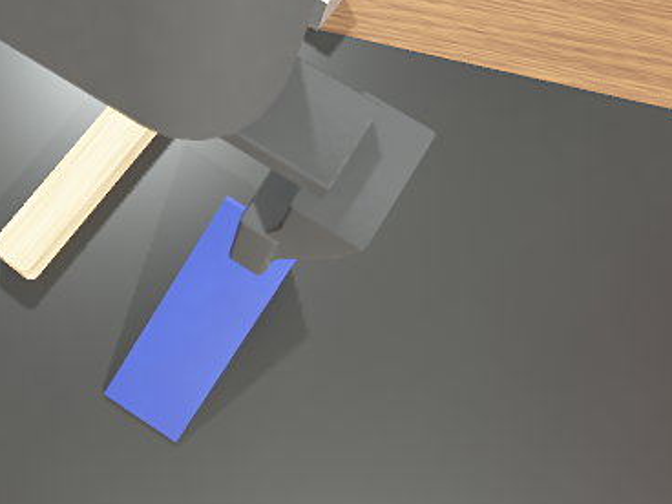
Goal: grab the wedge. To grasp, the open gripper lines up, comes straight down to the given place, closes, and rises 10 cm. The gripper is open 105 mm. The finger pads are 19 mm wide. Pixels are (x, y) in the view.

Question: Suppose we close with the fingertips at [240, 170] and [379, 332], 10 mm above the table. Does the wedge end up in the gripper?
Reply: No.
